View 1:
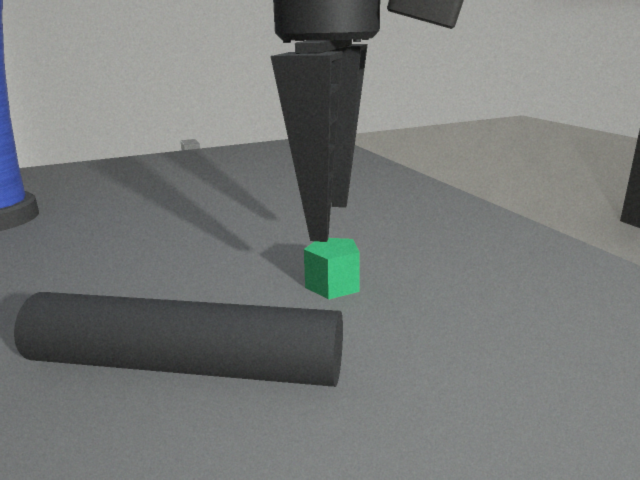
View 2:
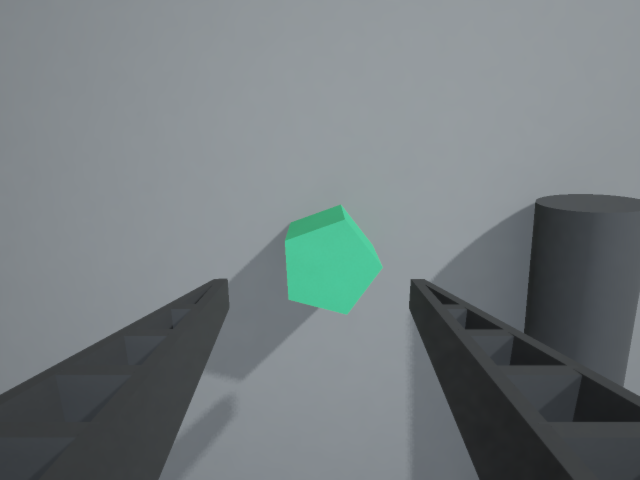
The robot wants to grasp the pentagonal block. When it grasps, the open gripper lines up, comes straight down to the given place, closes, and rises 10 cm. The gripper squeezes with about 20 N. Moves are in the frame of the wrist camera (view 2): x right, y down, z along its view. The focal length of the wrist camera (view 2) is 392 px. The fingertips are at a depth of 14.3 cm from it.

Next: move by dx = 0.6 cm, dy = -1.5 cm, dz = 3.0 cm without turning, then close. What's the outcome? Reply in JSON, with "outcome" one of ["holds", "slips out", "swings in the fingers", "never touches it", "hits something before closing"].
{"outcome": "holds"}

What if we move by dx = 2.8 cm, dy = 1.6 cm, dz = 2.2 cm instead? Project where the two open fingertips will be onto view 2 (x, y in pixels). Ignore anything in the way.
[306, 324] and [463, 324]

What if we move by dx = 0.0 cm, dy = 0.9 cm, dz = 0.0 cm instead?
[228, 317] and [409, 317]
